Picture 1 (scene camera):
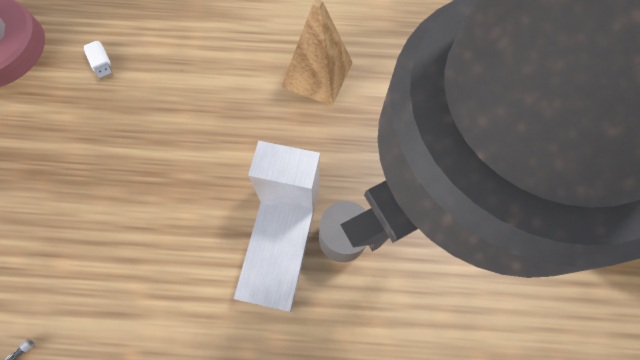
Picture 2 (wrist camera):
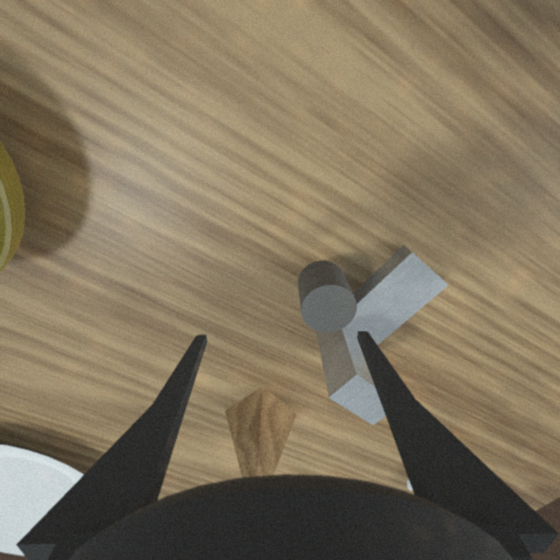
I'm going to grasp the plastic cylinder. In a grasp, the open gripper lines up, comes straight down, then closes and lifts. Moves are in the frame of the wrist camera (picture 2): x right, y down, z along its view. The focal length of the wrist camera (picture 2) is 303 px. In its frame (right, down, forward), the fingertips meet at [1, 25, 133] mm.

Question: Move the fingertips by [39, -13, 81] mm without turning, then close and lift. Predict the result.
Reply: It's held firmly, and lifts cleanly.

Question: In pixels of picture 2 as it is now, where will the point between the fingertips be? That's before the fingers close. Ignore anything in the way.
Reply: [336, 296]
